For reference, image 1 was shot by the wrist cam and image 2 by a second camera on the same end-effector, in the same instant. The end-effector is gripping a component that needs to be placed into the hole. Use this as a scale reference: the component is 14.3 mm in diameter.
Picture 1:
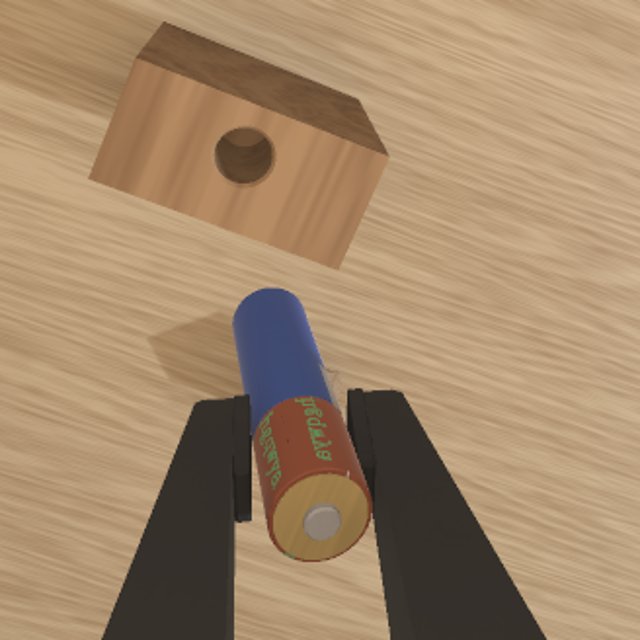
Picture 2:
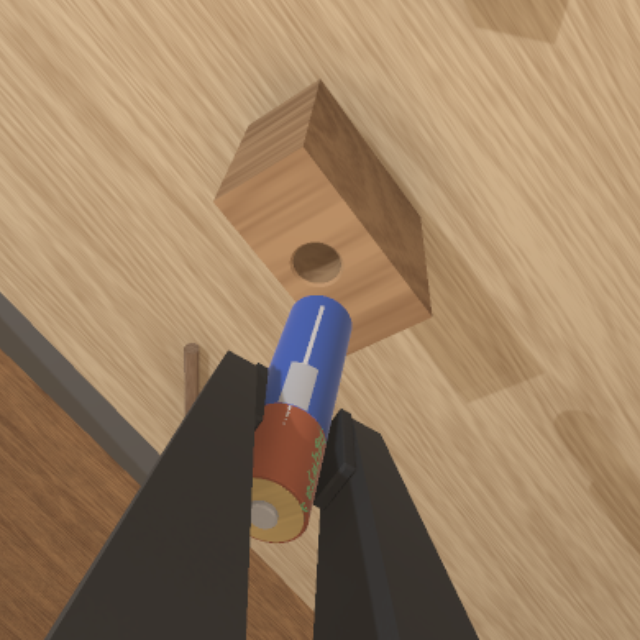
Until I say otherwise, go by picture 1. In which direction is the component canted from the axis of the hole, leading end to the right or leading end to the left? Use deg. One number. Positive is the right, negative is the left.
-7

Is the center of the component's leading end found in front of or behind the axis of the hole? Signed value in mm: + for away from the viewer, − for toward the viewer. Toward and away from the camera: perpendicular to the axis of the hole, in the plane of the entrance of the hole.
18

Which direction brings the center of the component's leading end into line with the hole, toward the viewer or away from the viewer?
toward
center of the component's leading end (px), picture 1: [268, 320]
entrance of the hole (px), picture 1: [243, 156]
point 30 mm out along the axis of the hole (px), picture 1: [241, 202]
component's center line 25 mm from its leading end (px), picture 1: [290, 400]
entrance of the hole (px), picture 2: [316, 265]
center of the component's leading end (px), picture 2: [320, 321]
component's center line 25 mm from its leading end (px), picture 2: [297, 398]
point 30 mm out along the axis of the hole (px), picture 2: [307, 331]
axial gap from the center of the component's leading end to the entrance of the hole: 47 mm
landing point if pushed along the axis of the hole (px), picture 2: [333, 215]
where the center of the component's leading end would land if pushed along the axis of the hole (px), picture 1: [265, 222]
